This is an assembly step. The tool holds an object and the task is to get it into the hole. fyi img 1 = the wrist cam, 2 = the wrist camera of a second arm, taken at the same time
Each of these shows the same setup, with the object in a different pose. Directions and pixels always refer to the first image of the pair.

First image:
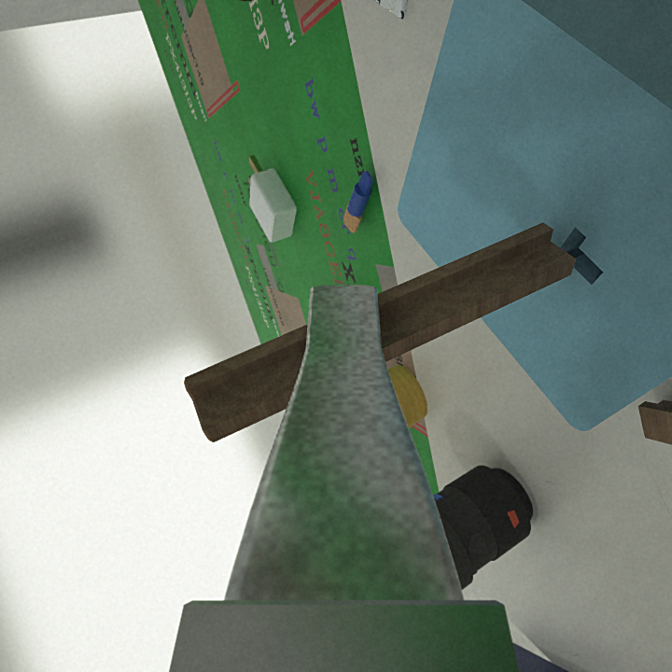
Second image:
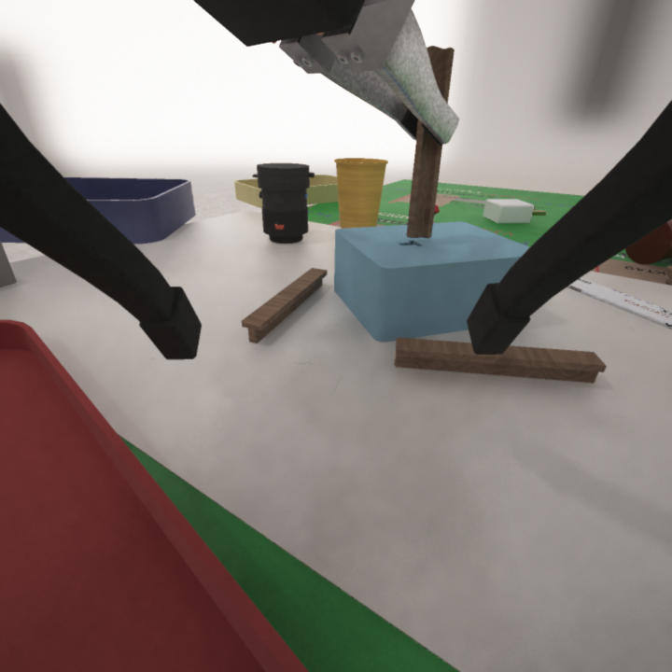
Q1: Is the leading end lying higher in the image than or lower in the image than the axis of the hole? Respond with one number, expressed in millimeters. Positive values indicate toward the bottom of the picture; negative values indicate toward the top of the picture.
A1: -3.7

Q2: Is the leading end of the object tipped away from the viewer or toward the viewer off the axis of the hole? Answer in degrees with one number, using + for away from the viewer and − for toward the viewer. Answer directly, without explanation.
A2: -8

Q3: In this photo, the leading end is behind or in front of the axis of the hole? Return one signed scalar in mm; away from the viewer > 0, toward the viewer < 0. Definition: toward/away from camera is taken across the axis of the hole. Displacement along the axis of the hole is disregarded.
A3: 1.3

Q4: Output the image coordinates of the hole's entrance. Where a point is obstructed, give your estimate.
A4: [579, 261]

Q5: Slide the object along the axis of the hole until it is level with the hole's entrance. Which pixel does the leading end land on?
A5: [567, 248]

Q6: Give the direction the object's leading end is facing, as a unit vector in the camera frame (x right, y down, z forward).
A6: [0.89, -0.40, 0.22]

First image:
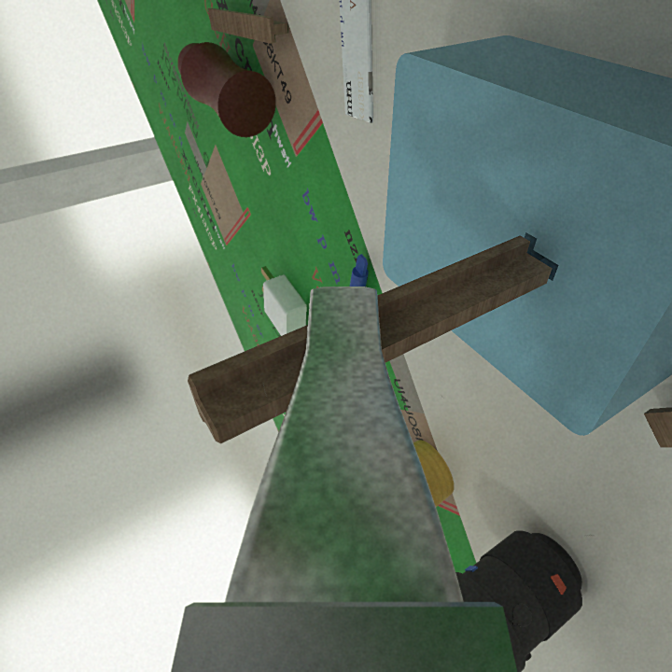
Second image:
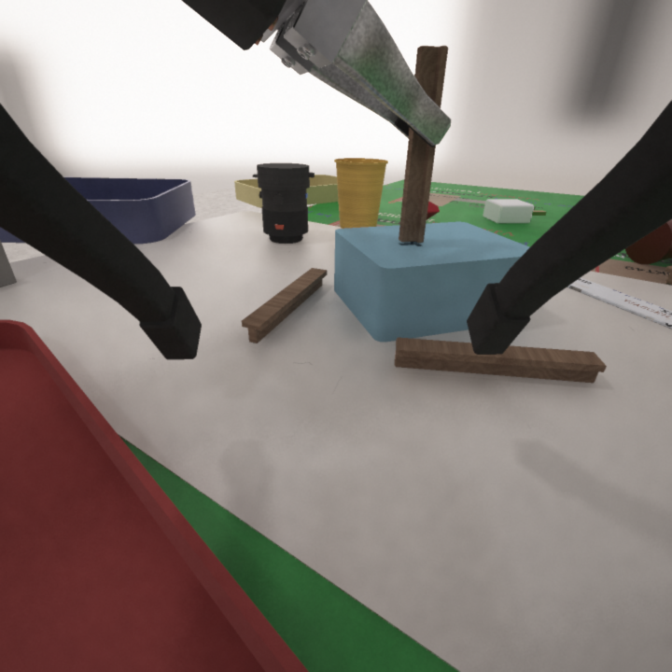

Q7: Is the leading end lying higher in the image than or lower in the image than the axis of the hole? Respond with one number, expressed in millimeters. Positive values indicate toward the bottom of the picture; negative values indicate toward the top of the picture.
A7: 0.0

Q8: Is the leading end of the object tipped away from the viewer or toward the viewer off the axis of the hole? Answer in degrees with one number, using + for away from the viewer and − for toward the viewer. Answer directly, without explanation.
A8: 0

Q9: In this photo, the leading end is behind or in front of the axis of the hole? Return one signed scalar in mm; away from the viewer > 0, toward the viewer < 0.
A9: 0.0

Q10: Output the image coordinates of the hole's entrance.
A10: [537, 262]

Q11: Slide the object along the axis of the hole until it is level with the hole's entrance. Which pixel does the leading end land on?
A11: [537, 262]

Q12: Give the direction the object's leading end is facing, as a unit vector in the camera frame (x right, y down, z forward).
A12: [0.84, -0.38, 0.39]
